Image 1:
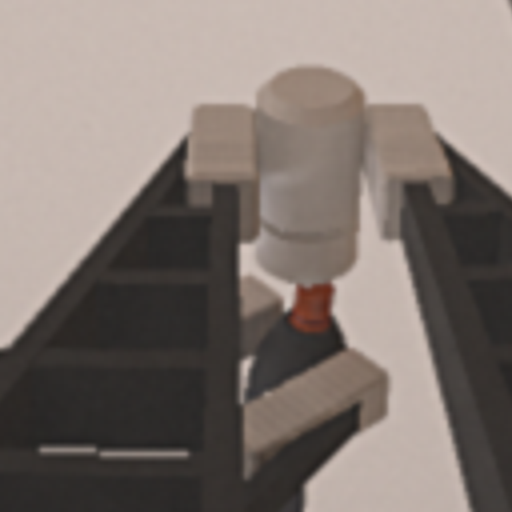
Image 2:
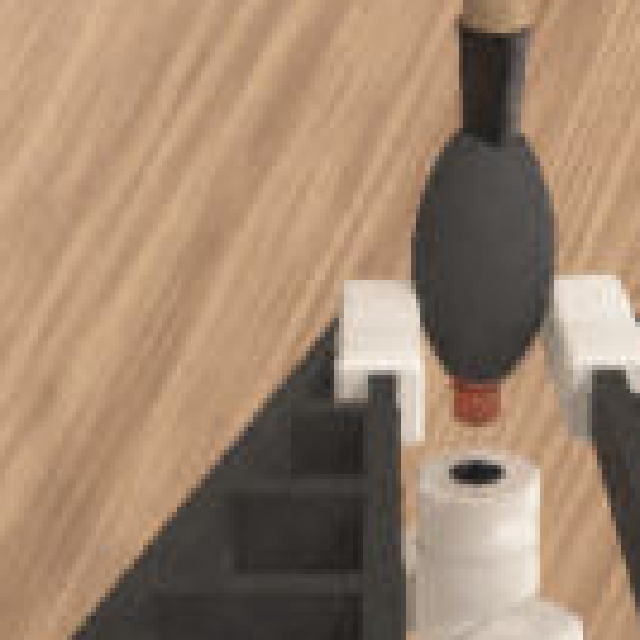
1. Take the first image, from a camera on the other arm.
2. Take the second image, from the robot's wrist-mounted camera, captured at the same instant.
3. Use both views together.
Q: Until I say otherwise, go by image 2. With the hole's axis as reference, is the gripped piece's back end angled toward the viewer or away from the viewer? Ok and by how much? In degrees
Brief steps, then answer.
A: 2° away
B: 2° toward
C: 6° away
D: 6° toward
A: If it were straight, the gripped piece would be seen about 66° from end-on
It's seen about 60° from end-on
Its back end leans 66 - 60 = 6° toward the viewer, so its leading end points away from the viewer
So: D

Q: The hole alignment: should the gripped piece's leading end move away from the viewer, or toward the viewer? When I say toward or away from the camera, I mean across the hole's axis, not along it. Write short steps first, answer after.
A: Image 2: leading end at [475, 414], hole at [476, 472]
Image 1: leading end at [315, 286], hole at [305, 255]
Let g be the gap along the axis, d the offset away from image 2's camera, and s the offset to the right in image 2
s ≈ -0.2 mm
In image 2 it looks 5.9 mm out along the axis: 0.9 g + 0.44 d = 5.9
In image 1 it looks 3.8 mm out along the axis: 0.8 g - 0.43 d - 0.41 s = 3.8
Solving: g = 5.6 mm, d = 1.9 mm
So: Toward
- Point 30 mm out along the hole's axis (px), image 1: [299, 431]
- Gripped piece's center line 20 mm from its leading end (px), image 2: [484, 233]
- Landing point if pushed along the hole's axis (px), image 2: [475, 464]
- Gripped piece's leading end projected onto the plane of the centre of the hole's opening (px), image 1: [317, 250]

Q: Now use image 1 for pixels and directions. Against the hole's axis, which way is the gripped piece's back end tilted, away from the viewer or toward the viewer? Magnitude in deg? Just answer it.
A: 3° toward
